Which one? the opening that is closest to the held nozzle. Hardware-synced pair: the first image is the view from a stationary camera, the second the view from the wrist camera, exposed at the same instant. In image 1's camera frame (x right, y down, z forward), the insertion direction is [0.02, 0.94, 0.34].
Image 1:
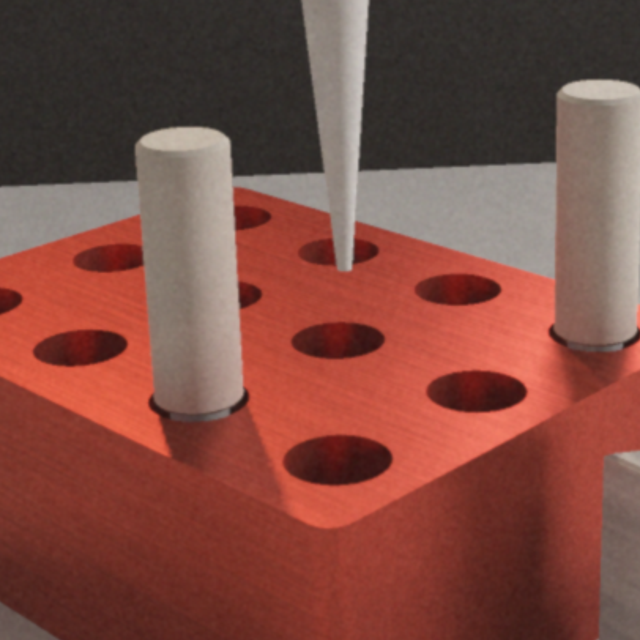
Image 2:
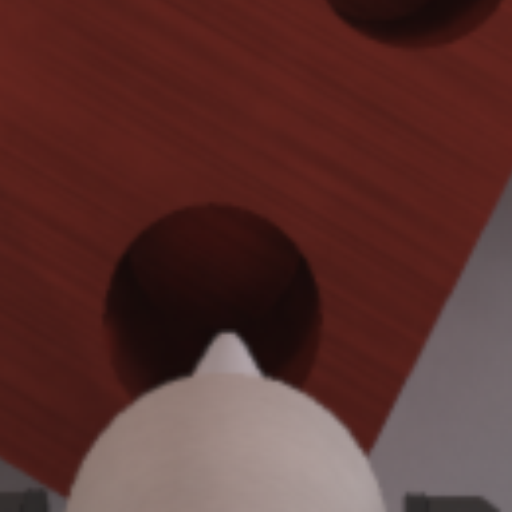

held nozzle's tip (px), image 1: x=344, y=268
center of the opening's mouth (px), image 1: x=337, y=459
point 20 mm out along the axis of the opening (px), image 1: x=334, y=355
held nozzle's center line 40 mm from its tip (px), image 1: x=336, y=38
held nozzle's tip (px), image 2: x=227, y=349
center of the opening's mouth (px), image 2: x=212, y=319
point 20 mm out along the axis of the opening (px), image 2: x=211, y=363
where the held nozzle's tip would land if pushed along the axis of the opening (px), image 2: x=226, y=275
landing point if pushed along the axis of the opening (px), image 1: x=350, y=450

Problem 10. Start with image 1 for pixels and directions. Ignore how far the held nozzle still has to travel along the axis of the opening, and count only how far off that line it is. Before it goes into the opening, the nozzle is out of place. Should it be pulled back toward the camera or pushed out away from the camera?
Pulled back

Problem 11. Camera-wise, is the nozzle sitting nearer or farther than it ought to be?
farther

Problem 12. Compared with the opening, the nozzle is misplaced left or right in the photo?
Right

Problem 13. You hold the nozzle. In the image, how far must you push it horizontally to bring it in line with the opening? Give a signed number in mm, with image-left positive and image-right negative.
+2.2 mm

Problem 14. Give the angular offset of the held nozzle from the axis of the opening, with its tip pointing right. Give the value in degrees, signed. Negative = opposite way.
0
